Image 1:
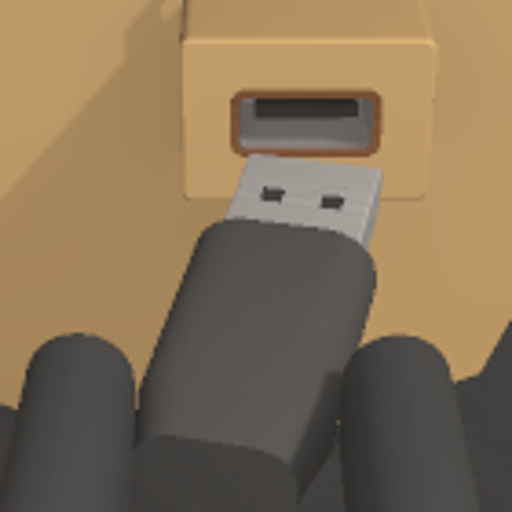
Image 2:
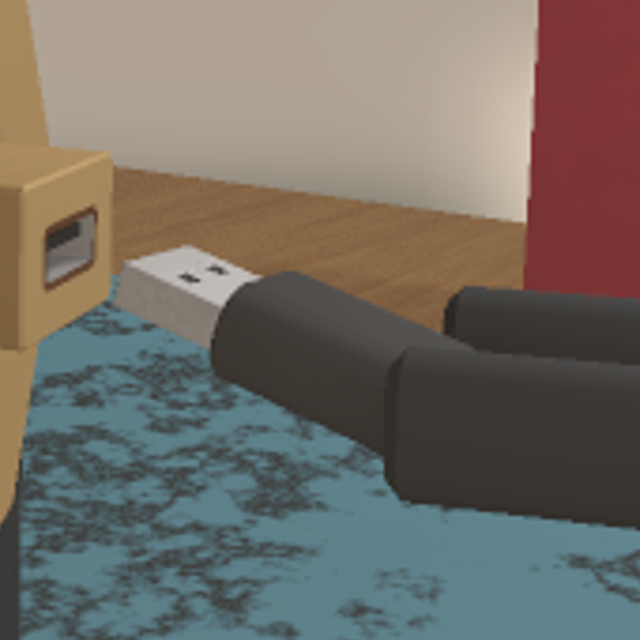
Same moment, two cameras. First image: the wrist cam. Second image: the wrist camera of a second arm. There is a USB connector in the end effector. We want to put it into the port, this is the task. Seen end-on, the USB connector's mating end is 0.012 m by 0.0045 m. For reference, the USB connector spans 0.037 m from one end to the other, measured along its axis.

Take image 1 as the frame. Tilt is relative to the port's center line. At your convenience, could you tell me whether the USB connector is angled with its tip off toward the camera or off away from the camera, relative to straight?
Toward
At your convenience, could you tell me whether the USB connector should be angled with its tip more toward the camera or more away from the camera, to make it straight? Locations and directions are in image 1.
Away
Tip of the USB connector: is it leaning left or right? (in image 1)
Right.
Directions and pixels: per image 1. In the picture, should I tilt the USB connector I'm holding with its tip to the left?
Yes
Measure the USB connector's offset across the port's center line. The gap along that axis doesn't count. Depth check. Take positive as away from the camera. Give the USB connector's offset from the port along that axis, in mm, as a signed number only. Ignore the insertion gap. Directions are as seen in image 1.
+2.1
